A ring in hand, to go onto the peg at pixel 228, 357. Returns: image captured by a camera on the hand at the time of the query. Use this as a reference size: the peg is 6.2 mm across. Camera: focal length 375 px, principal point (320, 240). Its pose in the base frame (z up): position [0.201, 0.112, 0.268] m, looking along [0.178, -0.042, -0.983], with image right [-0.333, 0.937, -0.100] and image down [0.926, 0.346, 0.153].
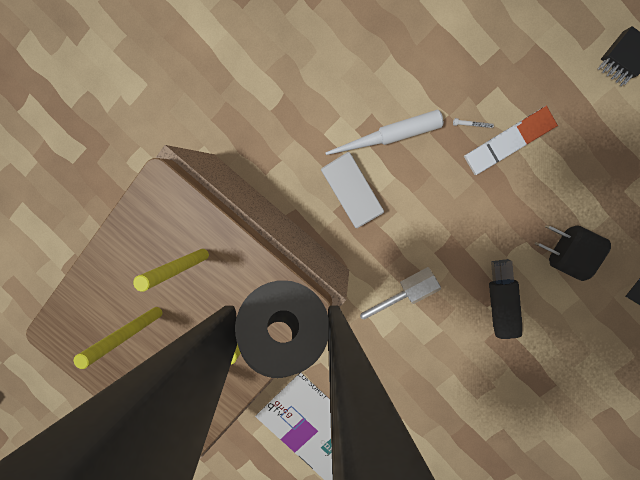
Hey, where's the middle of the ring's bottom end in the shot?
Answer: (278, 335)

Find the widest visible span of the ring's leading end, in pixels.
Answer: 82 px

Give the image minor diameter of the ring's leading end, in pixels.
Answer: 80 px

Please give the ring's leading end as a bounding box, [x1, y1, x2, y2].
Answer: [237, 296, 318, 378]

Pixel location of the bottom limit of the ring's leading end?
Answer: (281, 377)

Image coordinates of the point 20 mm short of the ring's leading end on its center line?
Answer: (283, 326)

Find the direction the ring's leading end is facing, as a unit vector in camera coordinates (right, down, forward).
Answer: [-0.17, 0.36, 0.92]

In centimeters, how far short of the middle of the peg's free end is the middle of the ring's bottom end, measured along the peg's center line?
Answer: 0.76 cm

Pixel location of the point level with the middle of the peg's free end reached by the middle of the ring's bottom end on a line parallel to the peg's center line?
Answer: (283, 326)

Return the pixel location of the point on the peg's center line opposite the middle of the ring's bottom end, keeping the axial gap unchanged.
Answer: (220, 367)

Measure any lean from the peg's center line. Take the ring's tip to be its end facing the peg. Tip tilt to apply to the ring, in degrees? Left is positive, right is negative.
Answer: -14.5°

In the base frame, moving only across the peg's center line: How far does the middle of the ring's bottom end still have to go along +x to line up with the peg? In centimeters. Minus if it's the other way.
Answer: 1.90

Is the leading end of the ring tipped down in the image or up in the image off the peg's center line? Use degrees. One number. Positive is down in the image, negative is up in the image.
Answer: 30.0

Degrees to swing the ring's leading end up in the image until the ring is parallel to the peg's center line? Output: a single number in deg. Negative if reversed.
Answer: 30.0

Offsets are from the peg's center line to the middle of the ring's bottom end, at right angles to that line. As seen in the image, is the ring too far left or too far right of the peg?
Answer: Too far right

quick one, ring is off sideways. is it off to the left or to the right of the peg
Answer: to the right

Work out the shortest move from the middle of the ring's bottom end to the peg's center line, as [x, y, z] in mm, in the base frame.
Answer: [19.0, -15.5, 0.0]

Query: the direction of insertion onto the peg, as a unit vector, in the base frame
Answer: [0.00, 0.00, -1.00]

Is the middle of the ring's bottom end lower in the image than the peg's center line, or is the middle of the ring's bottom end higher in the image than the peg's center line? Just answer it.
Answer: Higher

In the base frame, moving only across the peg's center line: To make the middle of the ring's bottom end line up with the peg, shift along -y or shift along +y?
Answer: -y
